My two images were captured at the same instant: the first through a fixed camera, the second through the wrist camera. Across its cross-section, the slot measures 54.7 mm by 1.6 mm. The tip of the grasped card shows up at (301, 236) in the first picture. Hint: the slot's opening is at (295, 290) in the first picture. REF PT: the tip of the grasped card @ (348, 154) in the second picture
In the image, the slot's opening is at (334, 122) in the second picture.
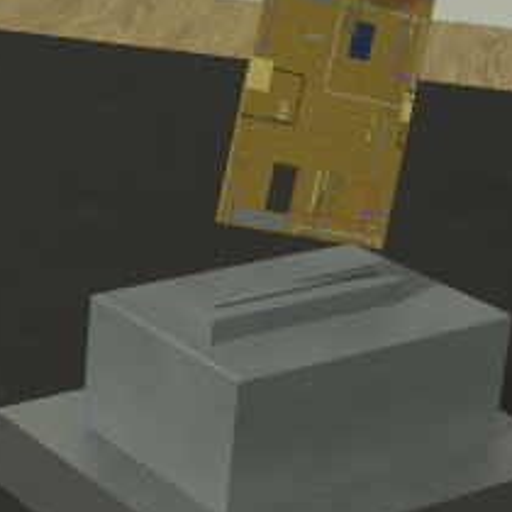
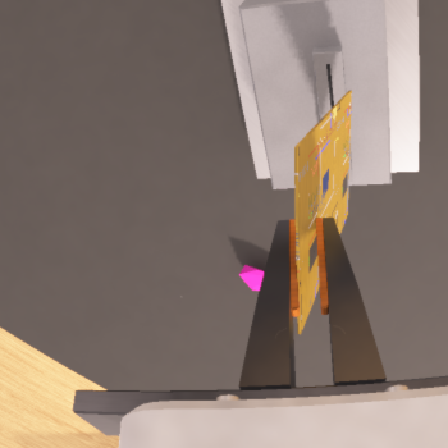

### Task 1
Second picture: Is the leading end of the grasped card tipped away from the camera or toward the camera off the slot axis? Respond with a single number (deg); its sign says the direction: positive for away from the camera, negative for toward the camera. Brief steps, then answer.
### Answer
Leading end at (348, 154)
50 mm back along its center line: (325, 198)
If it were straight, that would be at (346, 233)
The difference has a component of 29.4 px toward the camera
At about 2.4 px/mm, that's 29.4 / 2.4 = 12.2 mm
Its tail end leans asin(12.2 / 50) = 14° that way, so its leading end points away from the camera
Final answer: 14
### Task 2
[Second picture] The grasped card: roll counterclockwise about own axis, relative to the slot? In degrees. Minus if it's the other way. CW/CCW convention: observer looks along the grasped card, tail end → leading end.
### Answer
-4
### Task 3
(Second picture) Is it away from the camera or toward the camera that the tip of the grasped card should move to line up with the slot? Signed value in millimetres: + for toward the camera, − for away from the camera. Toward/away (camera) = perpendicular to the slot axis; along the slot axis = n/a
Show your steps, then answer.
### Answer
The second picture: leading end at (348, 154), slot at (334, 122)
The first picture: leading end at (301, 236), slot at (295, 290)
Let g be the gap along the axis, d the offset away from the second picture's camera, and s the offset to the right in the second picture
s ≈ 7.0 mm
In the second picture it looks 12.8 mm out along the axis: 0.46 g + 0.88 d - 0.03 s = 12.8
In the first picture it looks 13.5 mm out along the axis: 0.93 g - 0.21 d - 0.28 s = 13.5
Solving: g = 17.9 mm, d = 5.5 mm
Final answer: 5.5
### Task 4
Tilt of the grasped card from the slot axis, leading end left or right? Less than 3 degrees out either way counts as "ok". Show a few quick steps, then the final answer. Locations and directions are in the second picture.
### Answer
Leading end at (348, 154)
50 mm back along its center line: (325, 198)
If it were straight, that would be at (346, 233)
The difference has a component of 23.3 px left
At about 3.08 px/mm, that's 23.3 / 3.08 = 7.6 mm
Its tail end leans asin(7.6 / 50) = 9° that way, so its leading end points right
Final answer: right
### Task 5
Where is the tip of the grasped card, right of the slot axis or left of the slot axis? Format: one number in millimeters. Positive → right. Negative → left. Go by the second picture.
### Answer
7.0
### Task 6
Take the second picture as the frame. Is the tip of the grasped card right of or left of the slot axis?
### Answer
right
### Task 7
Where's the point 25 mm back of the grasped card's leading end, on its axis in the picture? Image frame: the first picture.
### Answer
(321, 139)
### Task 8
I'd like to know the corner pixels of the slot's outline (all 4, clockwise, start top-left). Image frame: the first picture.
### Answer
(214, 306), (369, 273), (373, 275), (218, 308)
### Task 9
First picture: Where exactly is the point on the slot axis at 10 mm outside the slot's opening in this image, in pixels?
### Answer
(299, 254)
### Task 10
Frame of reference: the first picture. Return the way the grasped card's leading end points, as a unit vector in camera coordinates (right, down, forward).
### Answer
[-0.20, 0.98, 0.02]
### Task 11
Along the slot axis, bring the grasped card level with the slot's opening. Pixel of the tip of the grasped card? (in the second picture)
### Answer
(349, 133)
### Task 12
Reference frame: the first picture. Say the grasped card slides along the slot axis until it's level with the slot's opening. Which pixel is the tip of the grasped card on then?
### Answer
(294, 302)
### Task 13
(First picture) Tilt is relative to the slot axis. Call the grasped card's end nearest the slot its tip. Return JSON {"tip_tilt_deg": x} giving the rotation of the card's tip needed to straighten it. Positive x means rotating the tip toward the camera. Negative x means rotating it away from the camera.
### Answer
{"tip_tilt_deg": -16}
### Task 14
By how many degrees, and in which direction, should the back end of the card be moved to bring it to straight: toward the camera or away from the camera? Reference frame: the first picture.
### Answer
16°, toward the camera
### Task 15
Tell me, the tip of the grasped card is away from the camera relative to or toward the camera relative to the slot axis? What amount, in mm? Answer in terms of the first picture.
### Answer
8.8 mm toward
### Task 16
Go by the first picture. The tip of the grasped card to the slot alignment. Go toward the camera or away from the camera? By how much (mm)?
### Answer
8.8 mm away
